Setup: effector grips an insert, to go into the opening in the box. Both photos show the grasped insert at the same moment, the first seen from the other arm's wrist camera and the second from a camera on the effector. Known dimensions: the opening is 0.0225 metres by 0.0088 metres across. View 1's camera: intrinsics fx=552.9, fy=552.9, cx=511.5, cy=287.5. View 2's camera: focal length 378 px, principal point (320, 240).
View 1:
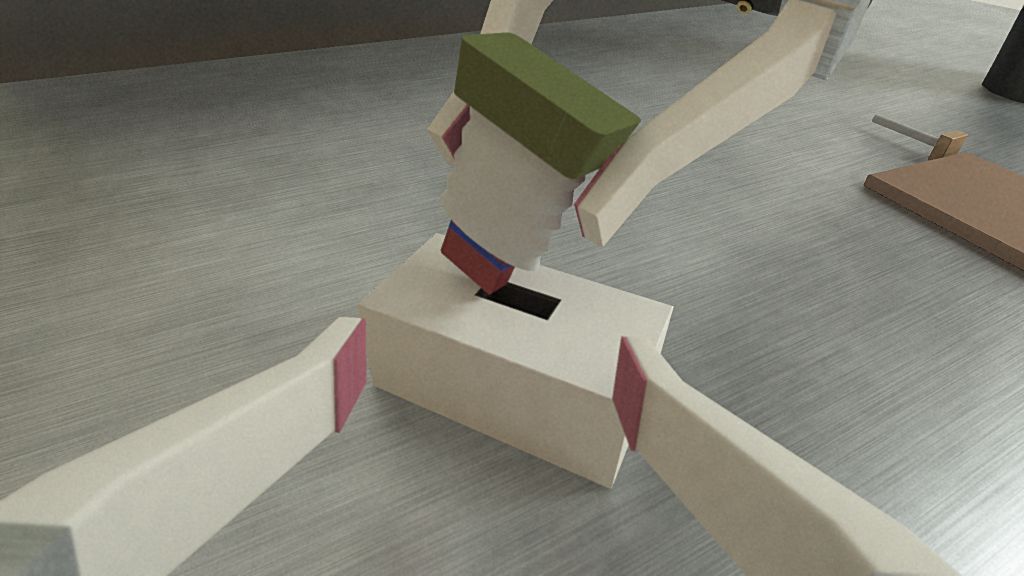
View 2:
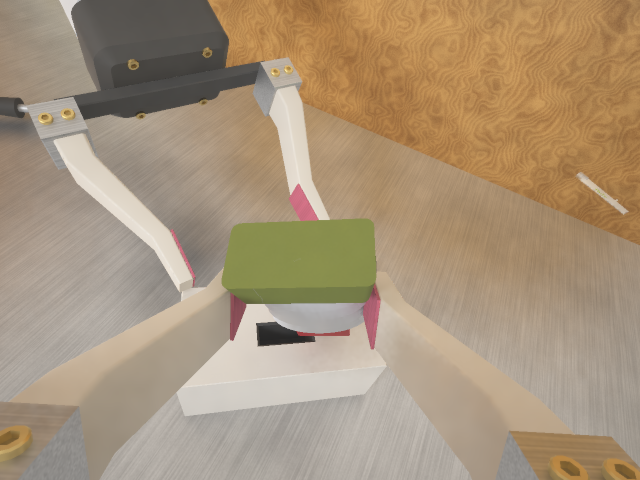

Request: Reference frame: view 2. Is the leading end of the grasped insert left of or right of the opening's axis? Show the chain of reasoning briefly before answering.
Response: Bottom at (324, 327), opening at (285, 332)
Gap along the axis ≈ 4.3 mm
Pushed straight in, it lands at (322, 331)
Its miss has a component of 35.3 px right
Scale that way ≈ 2.31 px/mm
Offset = 35.3 / 2.31 = 15.3 mm
Answer: Right

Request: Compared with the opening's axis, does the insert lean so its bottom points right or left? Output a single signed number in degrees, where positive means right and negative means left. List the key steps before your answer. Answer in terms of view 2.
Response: Bottom at (324, 327)
50 mm back along its center line: (306, 274)
If it were straight, that would be at (352, 256)
The difference has a component of 38.7 px left
At about 3.1 px/mm, that's 38.7 / 3.1 = 12.5 mm
Its back end leans asin(12.5 / 50) = 14° that way, so its bottom points right
Answer: 14

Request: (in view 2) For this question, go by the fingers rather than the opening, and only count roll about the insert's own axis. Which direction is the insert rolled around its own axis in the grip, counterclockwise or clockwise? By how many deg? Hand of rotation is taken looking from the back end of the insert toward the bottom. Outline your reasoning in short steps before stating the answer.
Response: Across its bottom, its midline runs from (300, 327) to (348, 326)
Square in the fingers, that would run from (300, 327) to (348, 327)
So it's rolled about 0°
Answer: 0 deg

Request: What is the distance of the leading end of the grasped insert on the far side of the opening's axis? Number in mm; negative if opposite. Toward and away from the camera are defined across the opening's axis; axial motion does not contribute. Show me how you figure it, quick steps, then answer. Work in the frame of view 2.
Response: View 2: bottom at (324, 327), opening at (285, 332)
View 1: bottom at (472, 269), opening at (517, 297)
Let g be the gap along the axis, d the offset away from view 2's camera, and s the offset to the right in view 2
s ≈ 15.3 mm
In view 2 it looks 5.6 mm out along the axis: 0.45 g + 0.89 d - 0.09 s = 5.6
In view 1 it looks 8.2 mm out along the axis: 0.77 g - 0.43 d + 0.48 s = 8.2
Solving: g = 4.3 mm, d = 5.7 mm
Answer: 5.7

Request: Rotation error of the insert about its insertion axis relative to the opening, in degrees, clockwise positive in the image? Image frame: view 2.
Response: +12

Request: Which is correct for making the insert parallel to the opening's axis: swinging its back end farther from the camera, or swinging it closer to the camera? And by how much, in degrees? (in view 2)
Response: 12 deg farther
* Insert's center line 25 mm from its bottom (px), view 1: (499, 206)
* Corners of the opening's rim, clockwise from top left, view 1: (492, 278), (557, 300), (546, 317), (478, 294)
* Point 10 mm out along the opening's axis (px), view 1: (519, 271)
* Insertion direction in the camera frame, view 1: [-0.03, 0.78, 0.63]
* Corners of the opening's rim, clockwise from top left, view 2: (258, 324), (309, 321), (312, 339), (259, 344)
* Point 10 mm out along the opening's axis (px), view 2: (288, 321)
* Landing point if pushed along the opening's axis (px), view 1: (472, 280)

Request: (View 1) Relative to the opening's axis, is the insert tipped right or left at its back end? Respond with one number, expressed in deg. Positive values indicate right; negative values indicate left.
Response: 18

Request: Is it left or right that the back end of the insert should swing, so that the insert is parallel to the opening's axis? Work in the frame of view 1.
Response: Left
